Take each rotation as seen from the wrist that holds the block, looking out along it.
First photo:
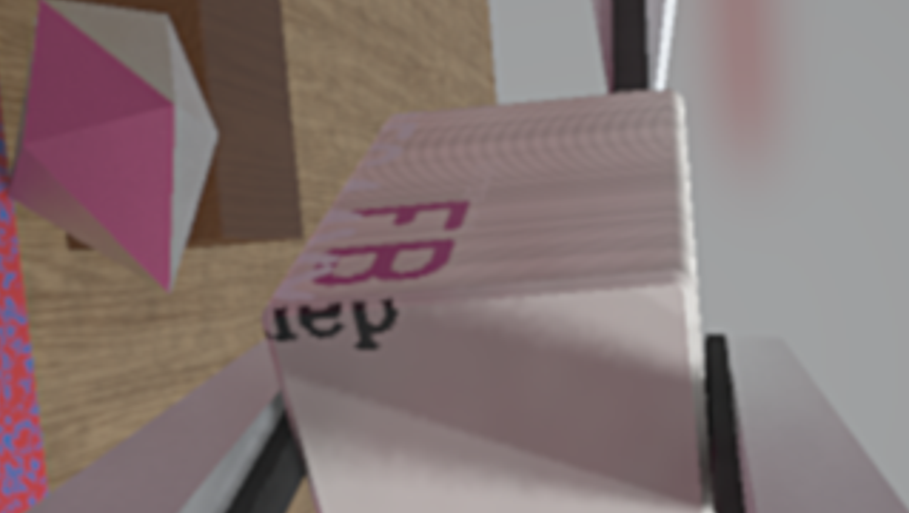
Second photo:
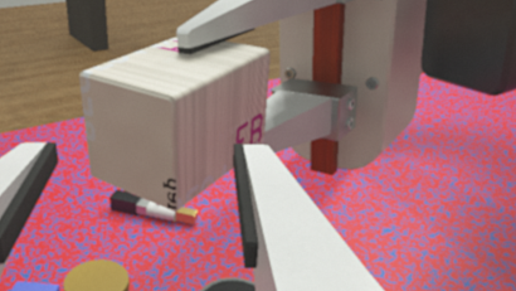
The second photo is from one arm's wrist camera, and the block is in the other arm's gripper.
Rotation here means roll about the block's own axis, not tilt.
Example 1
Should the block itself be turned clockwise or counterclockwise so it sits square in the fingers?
clockwise
